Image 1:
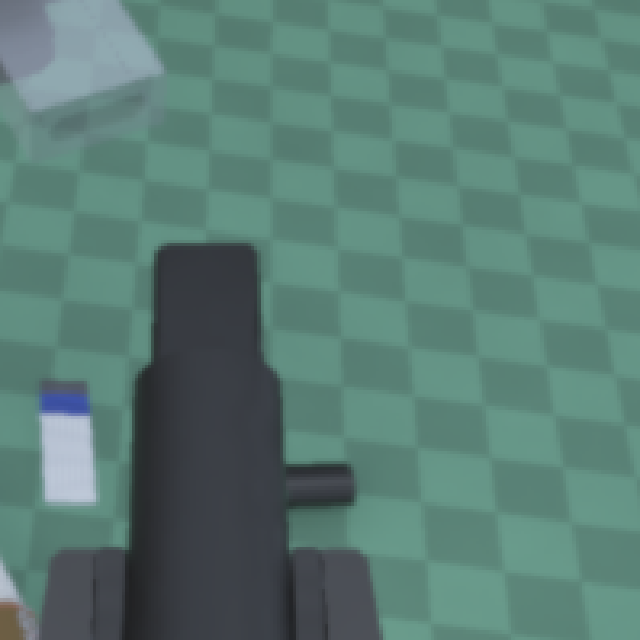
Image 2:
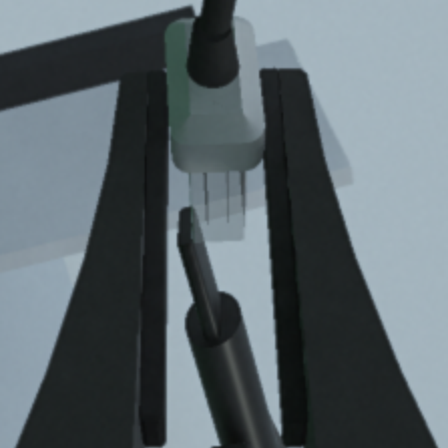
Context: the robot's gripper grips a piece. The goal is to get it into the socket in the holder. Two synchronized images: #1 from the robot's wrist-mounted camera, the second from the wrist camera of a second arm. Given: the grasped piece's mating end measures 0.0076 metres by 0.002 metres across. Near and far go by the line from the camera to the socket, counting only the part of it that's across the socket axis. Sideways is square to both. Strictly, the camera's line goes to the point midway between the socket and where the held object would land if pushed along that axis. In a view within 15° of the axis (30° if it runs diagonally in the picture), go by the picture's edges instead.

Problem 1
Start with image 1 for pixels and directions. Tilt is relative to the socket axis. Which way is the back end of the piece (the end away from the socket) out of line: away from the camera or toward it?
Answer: Toward it
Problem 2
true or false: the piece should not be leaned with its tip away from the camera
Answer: true
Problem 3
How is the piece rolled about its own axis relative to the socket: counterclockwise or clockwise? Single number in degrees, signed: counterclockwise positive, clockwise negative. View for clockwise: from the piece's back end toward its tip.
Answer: +1.8
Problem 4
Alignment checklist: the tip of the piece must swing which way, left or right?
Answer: left
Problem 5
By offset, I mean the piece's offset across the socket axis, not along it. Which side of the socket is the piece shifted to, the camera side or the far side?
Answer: The far side, 4.3 mm.
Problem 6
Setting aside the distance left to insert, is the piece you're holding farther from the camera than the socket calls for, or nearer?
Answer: Farther
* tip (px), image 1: [206, 253]
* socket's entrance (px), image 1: [99, 117]
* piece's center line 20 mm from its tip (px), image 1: [207, 450]
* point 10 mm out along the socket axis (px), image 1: [157, 210]
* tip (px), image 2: [185, 225]
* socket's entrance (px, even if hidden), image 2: [215, 193]
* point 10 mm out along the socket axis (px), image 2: [216, 236]
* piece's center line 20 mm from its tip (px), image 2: [223, 355]
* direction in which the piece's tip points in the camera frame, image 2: [-0.25, -0.90, -0.36]
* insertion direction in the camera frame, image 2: [-0.07, -0.65, -0.76]
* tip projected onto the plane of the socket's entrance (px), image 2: [182, 171]
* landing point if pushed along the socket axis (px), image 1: [132, 138]
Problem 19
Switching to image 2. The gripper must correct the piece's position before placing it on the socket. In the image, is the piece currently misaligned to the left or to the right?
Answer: To the left
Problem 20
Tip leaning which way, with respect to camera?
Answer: Away from the camera.
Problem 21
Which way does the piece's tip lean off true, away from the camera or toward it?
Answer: Away
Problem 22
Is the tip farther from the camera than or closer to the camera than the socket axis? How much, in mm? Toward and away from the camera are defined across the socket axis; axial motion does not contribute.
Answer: 2.8 mm farther
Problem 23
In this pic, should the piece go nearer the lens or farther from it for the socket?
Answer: Nearer
